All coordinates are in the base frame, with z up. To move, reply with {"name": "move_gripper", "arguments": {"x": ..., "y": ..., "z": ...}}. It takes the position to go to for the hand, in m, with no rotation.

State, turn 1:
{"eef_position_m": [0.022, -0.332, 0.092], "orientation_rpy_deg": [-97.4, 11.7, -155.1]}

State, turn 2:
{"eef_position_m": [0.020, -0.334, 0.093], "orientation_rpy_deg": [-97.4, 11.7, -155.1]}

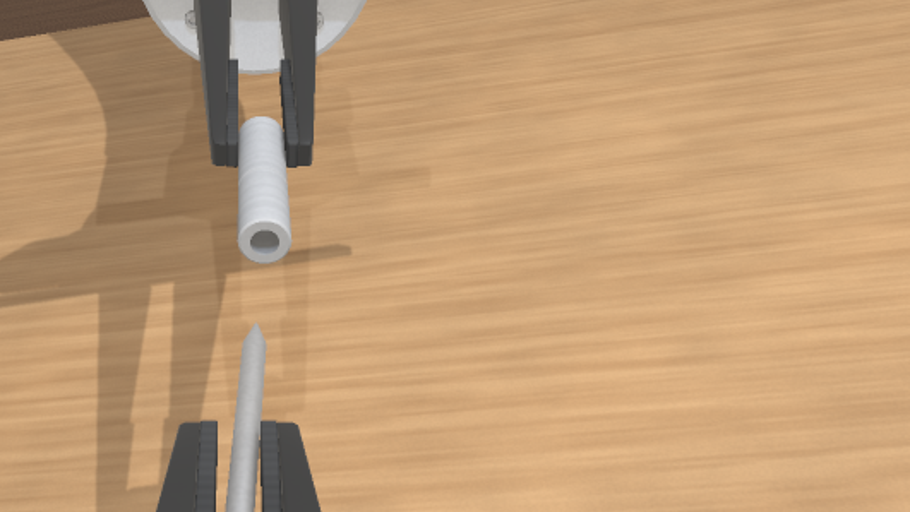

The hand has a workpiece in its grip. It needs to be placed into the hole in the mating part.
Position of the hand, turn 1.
[0.022, -0.332, 0.092]
